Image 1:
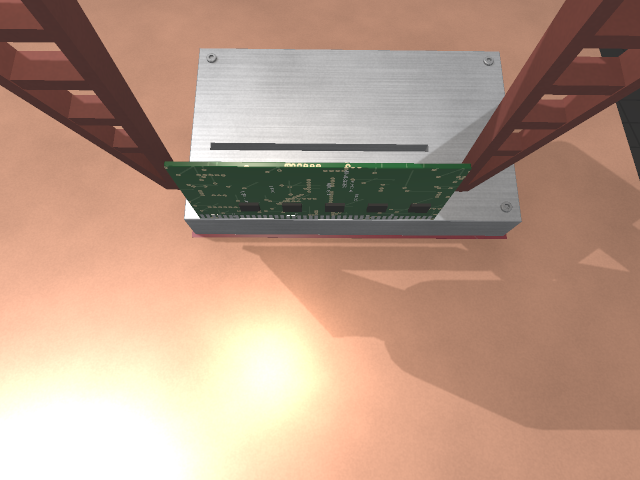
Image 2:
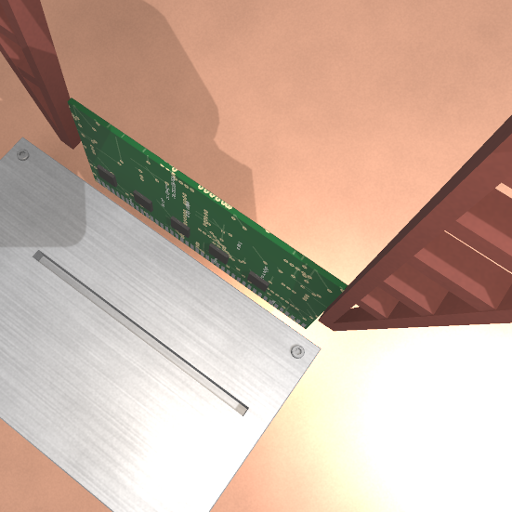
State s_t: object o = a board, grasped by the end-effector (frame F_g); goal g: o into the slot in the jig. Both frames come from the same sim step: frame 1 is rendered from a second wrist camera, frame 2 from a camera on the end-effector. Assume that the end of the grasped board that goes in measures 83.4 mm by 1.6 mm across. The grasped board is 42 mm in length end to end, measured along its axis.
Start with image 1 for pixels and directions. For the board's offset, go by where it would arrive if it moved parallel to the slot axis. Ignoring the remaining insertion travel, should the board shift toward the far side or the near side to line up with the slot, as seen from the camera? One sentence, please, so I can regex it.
It should shift toward the far side.

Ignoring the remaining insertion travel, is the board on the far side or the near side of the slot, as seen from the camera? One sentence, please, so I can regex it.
It is on the near side.
